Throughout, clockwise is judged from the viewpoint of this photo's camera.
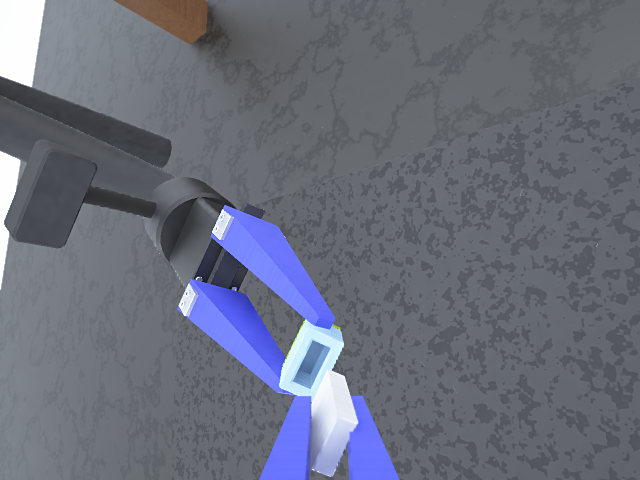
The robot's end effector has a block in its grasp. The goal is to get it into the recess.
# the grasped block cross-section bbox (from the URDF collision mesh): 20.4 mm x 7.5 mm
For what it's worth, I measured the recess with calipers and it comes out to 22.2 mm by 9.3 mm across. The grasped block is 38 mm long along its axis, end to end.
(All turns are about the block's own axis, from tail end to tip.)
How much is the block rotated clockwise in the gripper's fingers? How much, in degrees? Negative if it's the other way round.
+25
